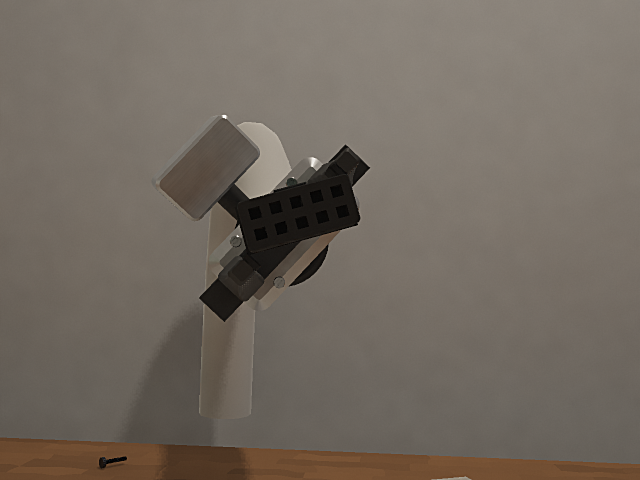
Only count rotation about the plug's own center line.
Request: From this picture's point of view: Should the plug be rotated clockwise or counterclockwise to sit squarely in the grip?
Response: counterclockwise
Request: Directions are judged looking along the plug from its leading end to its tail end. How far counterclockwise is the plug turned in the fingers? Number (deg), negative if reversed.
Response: -31
